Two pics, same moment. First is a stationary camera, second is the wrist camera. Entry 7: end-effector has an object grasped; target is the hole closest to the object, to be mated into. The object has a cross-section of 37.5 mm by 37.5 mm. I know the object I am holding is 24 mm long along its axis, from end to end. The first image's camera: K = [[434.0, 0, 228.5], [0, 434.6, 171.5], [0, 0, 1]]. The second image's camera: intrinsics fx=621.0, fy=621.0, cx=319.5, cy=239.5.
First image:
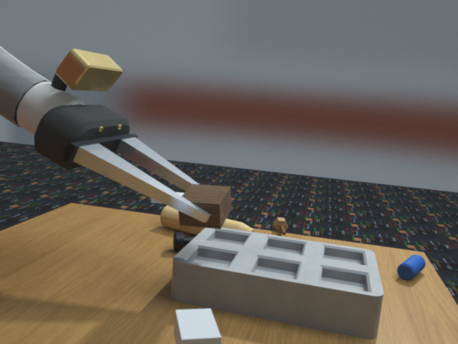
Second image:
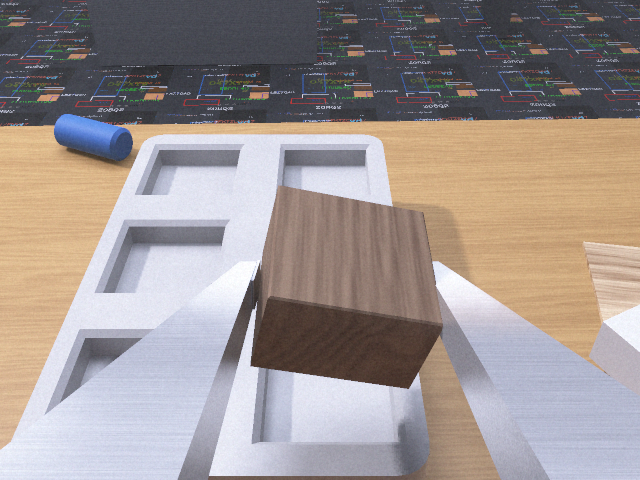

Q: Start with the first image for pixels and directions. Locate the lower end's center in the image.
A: [206, 217]
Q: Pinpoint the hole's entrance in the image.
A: [211, 255]
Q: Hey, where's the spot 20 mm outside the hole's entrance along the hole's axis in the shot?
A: [213, 234]
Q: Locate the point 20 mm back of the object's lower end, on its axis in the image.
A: [205, 197]
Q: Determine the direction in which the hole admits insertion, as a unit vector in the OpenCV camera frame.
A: [-0.07, 0.98, 0.18]
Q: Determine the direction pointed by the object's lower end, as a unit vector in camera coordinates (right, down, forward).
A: [0.04, 0.93, 0.37]
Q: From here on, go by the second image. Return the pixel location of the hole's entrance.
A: [328, 381]
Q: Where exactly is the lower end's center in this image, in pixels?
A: [330, 316]
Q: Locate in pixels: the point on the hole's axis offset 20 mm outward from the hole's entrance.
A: [329, 335]
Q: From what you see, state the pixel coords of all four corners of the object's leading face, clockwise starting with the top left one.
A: [263, 254], [393, 276], [406, 388], [251, 366]
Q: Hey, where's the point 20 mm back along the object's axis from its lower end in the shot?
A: [350, 261]
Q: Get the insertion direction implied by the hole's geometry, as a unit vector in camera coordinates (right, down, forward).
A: [0.00, 0.78, 0.63]
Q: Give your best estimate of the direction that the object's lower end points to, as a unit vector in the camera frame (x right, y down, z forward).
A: [-0.23, 0.72, 0.65]
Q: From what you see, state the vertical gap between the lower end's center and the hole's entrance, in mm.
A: 35 mm
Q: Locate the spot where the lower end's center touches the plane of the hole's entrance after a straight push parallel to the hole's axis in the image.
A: [328, 402]
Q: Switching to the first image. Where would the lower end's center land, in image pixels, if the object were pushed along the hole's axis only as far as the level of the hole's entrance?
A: [203, 254]
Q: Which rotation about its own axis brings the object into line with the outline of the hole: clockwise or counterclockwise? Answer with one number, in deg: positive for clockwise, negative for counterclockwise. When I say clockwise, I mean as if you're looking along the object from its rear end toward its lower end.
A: 0
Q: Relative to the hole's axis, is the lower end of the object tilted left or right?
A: Right
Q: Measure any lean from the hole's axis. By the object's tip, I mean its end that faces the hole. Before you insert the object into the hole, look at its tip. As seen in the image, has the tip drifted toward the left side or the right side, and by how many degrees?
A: The right side, 7 degrees
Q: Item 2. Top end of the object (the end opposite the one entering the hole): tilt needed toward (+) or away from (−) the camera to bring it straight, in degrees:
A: -12°
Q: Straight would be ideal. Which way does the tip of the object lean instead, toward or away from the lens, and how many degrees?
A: Away from the lens, 12°
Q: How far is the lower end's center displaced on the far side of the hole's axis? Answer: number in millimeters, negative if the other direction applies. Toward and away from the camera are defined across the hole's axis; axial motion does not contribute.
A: 2
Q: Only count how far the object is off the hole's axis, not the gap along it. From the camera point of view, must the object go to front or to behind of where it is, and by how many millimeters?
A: To front, 2 mm
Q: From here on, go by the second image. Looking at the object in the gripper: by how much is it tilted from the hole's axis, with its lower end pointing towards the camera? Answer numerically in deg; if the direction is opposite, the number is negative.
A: -3
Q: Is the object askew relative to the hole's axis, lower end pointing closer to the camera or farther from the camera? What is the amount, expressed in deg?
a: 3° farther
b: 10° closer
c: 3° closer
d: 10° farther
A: a
